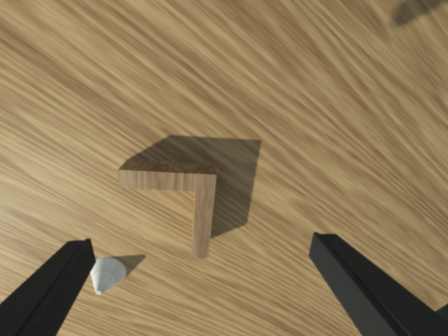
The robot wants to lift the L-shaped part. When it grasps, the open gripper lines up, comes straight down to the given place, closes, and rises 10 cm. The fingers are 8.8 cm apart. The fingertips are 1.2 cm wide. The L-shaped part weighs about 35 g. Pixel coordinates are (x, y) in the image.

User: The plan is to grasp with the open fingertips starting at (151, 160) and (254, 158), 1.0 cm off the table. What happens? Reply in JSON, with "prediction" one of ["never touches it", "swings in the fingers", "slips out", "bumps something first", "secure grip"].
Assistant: {"prediction": "bumps something first"}
